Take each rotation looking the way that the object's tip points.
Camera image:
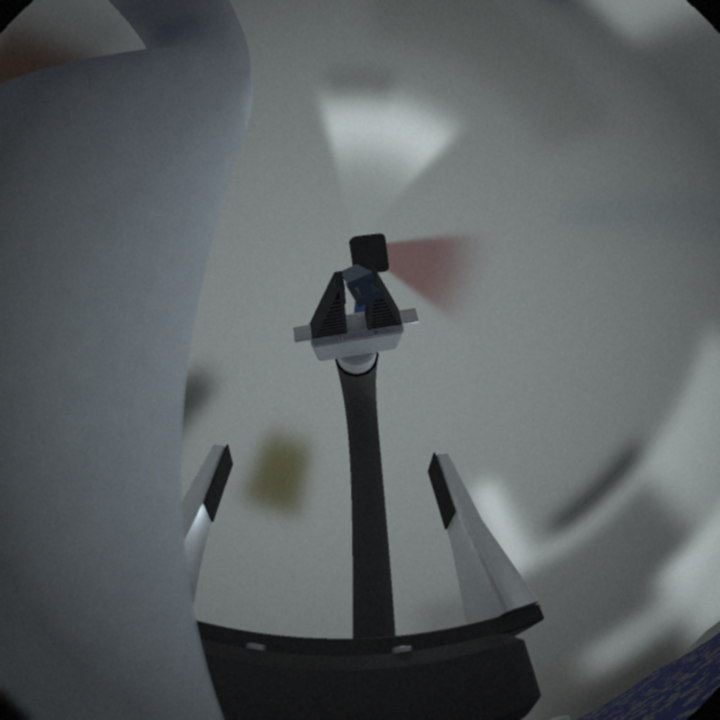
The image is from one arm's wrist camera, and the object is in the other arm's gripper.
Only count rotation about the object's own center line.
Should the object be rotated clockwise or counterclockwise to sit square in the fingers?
Counterclockwise
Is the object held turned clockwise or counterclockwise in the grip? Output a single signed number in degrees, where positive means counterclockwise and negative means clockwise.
-16.1
